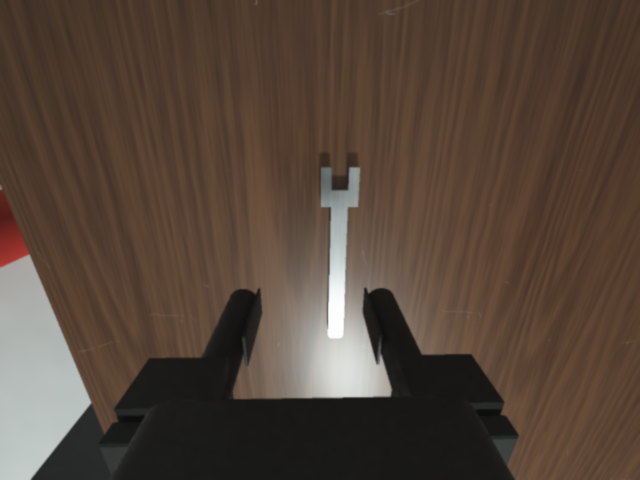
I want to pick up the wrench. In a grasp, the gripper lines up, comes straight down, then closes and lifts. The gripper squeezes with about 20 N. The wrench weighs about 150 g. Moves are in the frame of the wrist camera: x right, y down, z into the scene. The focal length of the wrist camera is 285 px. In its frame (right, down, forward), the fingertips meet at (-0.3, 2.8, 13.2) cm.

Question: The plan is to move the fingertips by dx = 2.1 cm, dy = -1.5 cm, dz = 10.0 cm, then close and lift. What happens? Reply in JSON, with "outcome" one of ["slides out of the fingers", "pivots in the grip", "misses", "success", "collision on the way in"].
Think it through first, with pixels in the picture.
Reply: Open fingertips: (312, 256) and (370, 256)
Their height above the table: 1.8 cm
Way in: clear.
Between the pads: nothing. They close 1.0 cm short of it.
Answer: {"outcome": "misses"}

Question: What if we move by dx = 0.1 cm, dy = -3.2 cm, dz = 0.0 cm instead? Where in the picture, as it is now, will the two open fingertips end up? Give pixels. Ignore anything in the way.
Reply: (263, 230) and (365, 230)

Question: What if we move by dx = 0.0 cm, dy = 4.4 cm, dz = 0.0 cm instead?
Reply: (260, 395) and (362, 394)

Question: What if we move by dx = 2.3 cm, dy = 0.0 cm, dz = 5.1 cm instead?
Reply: (313, 283) and (387, 283)

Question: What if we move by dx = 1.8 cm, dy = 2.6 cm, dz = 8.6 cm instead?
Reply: (308, 311) and (369, 310)

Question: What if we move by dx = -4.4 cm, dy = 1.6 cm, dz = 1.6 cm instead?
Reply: (183, 323) and (274, 323)

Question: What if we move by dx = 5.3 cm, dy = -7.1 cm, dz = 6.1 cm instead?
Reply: (358, 175) and (427, 175)

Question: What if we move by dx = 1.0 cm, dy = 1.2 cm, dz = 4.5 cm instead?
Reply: (293, 305) and (369, 304)

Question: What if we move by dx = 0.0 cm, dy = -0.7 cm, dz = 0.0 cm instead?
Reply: (261, 284) and (363, 283)
